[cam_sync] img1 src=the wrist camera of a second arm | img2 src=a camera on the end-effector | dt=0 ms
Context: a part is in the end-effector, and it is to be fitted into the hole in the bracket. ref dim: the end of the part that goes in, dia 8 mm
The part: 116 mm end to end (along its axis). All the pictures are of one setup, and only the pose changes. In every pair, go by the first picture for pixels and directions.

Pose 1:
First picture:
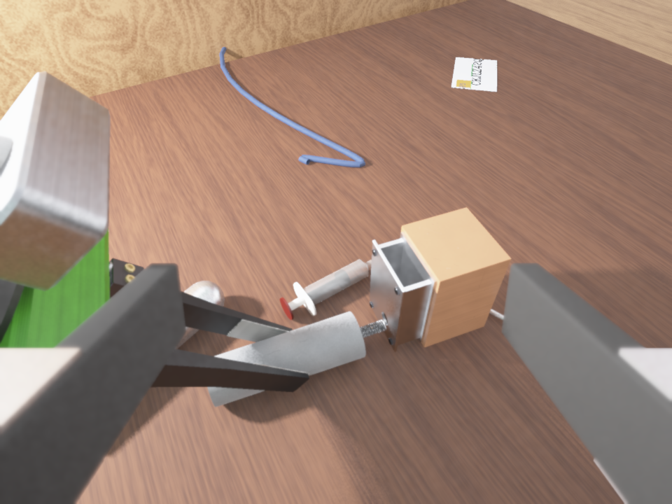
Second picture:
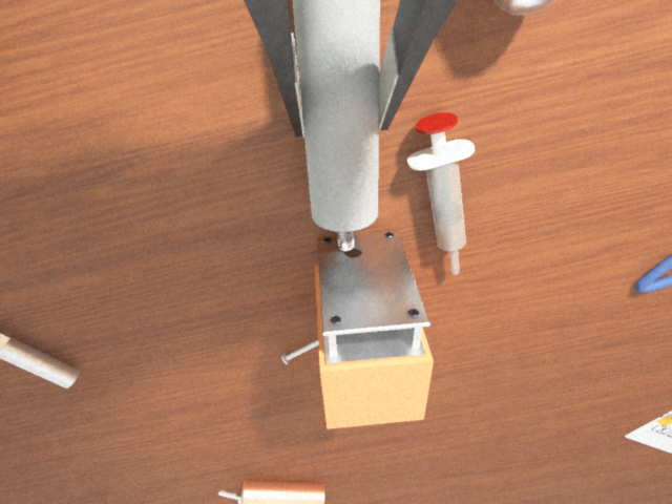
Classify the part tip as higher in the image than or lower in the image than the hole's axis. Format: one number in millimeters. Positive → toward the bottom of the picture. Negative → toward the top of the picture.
3.9
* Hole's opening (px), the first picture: [384, 318]
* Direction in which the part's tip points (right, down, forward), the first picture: [0.94, -0.27, 0.21]

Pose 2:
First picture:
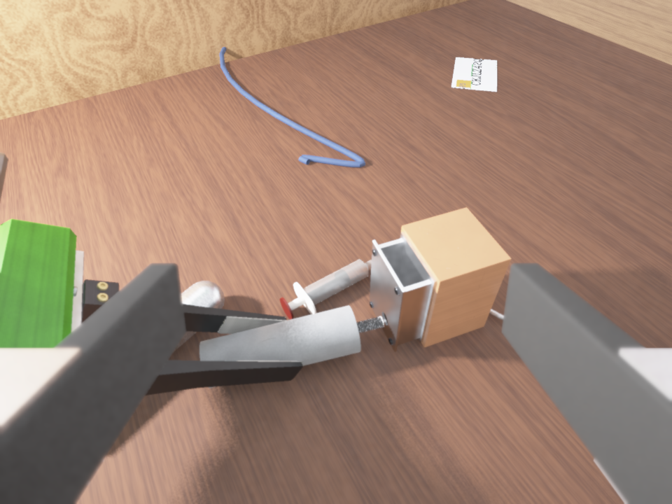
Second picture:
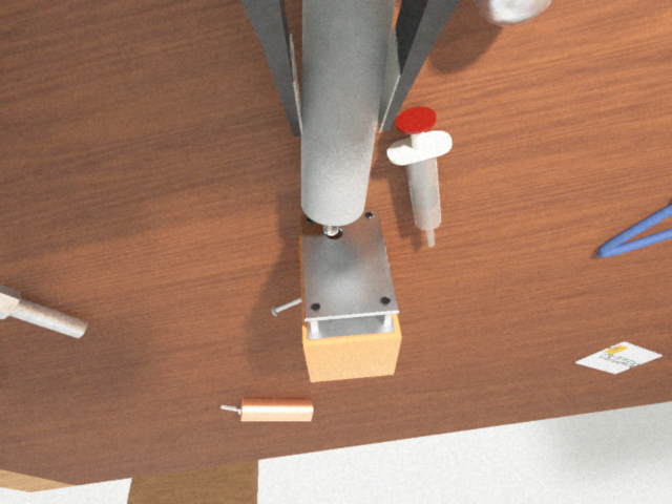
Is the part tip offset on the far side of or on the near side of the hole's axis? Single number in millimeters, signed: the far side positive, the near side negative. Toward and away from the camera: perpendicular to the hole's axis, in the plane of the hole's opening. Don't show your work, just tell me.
-0.9
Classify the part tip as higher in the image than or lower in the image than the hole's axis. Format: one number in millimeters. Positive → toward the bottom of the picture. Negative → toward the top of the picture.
1.4
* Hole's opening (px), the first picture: [384, 318]
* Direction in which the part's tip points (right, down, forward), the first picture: [0.97, -0.21, 0.15]

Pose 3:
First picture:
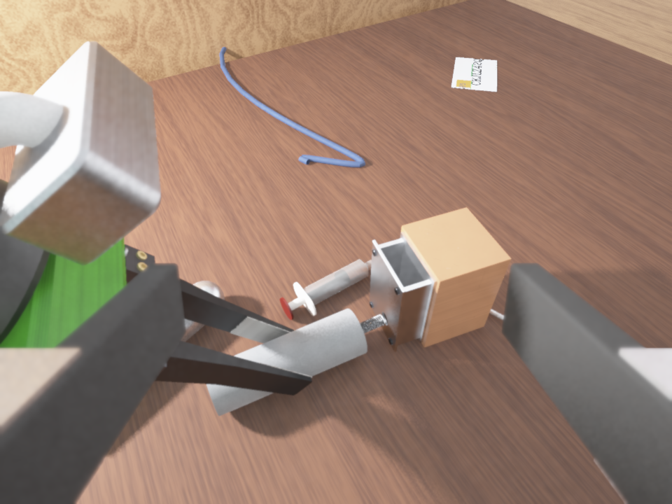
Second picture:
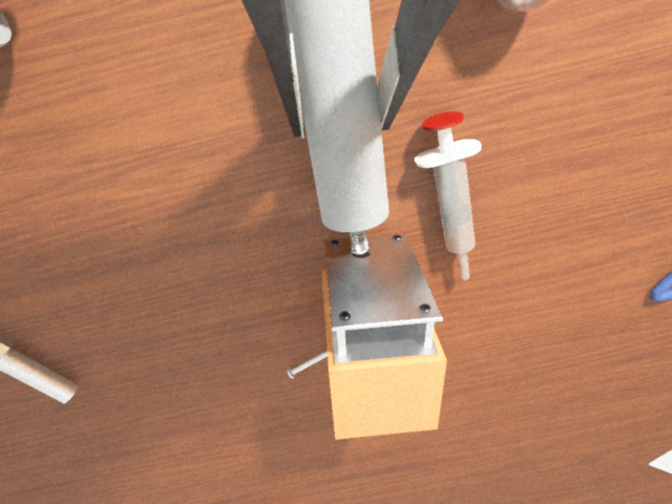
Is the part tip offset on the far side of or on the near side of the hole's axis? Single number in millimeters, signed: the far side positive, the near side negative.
-0.5
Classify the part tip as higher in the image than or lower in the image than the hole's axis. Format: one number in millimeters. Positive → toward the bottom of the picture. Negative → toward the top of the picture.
0.2
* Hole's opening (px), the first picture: [384, 318]
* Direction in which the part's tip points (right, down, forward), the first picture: [0.90, -0.33, 0.28]

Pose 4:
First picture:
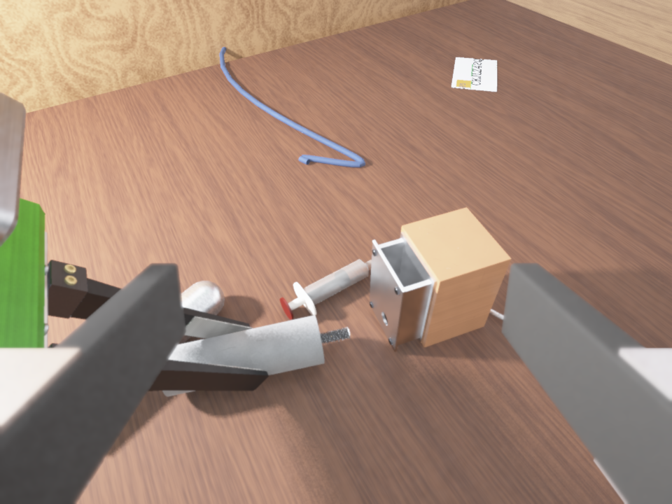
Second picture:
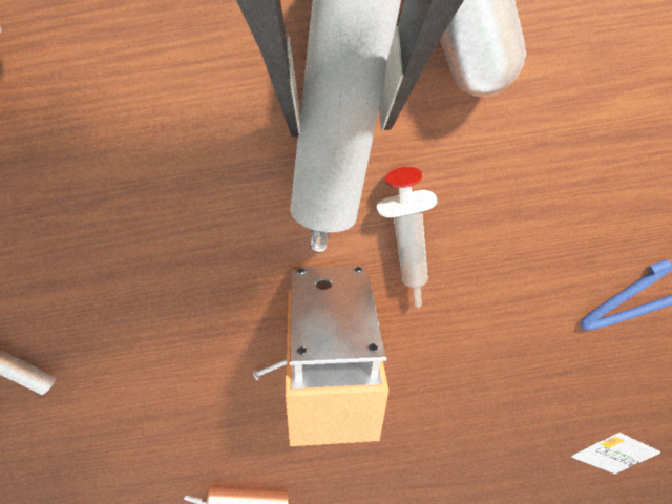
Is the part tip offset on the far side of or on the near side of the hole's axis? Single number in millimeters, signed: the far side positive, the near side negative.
-3.2
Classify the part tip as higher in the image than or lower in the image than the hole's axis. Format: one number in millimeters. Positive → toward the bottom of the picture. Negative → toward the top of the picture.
1.4
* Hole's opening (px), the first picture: [384, 318]
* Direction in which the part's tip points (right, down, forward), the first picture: [0.97, -0.18, 0.13]
